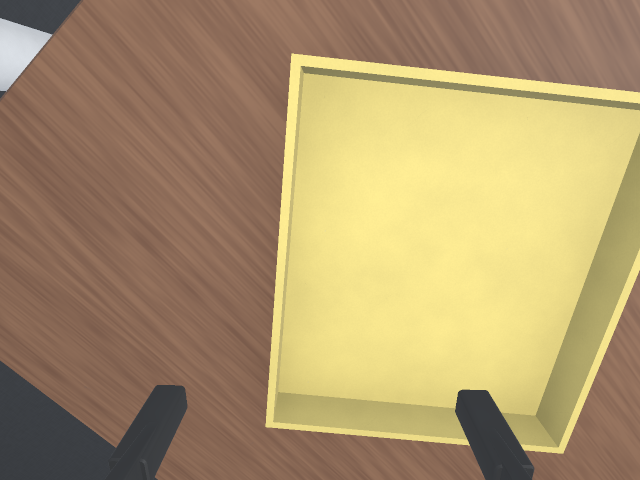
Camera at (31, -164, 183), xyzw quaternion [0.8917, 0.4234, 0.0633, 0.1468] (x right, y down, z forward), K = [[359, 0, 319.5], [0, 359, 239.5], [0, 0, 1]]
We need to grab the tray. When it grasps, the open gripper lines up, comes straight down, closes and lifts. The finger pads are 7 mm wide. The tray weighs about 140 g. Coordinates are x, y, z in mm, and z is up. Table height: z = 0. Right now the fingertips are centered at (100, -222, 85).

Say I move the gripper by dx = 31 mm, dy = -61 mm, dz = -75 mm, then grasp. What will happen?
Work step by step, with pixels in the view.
Open fingertips: (198, 389) and (351, 392)
Their height above the table: 10 mm
Way in: clear.
The fingers overlap it by 17 mm from their tips.
Width at the pads: 4 mm
Once gripped, the pads press on it head-on.
Weight: about 140 g
Center of mass: (439, 273), 118 mm horizontally from the middle of where it's gripped
The pads can hold that.
Answer: It's held firmly, and lifts cleanly.

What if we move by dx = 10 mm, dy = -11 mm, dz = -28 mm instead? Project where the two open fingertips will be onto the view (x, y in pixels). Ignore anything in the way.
(209, 376) and (424, 380)

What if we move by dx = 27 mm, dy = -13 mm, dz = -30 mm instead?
(235, 401) and (441, 405)
